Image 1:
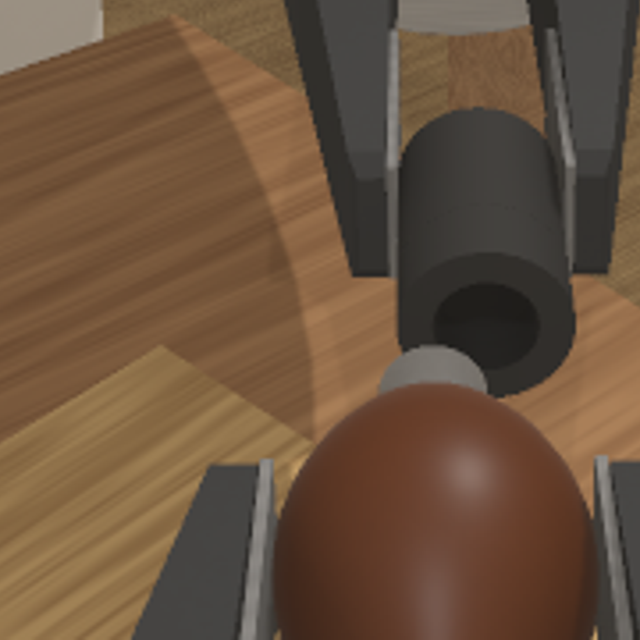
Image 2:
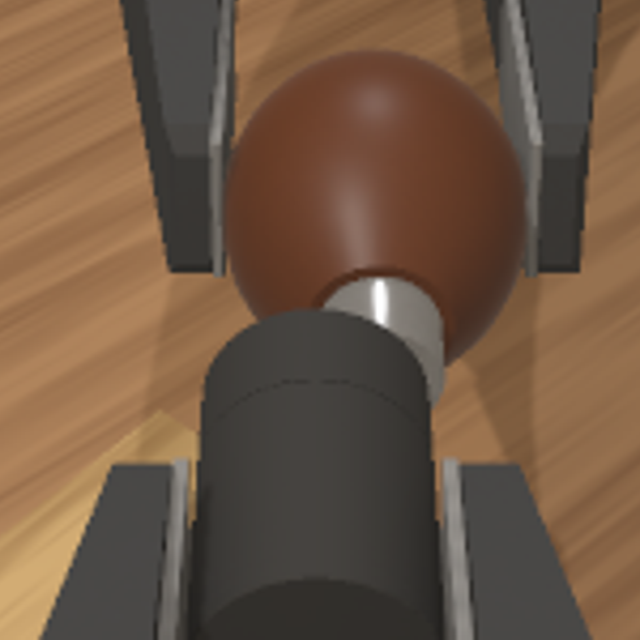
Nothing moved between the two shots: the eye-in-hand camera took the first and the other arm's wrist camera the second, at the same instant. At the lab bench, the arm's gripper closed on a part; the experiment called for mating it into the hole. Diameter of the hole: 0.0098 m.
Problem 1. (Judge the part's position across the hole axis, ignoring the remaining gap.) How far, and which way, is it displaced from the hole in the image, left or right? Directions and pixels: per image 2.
5 mm right

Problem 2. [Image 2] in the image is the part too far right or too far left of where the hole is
too far right

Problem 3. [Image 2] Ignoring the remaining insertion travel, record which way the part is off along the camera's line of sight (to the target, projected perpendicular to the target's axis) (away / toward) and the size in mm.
Away, 3 mm

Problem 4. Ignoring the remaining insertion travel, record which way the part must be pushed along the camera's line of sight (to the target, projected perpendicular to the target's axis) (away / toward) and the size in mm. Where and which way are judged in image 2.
Toward, 3 mm
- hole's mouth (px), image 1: (486, 327)
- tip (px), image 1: (432, 387)
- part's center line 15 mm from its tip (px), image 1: (434, 515)
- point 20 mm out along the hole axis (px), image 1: (495, 491)
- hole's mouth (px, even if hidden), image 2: (315, 401)
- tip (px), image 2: (381, 383)
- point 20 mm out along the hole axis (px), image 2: (315, 226)
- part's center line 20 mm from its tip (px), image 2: (374, 215)
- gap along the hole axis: 0.005 m
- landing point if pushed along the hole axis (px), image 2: (383, 430)
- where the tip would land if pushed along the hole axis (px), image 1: (432, 350)

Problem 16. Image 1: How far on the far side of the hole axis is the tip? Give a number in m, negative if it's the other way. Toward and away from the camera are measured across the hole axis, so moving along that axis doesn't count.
0.002

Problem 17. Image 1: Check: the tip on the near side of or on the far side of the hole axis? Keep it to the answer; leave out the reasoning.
far side
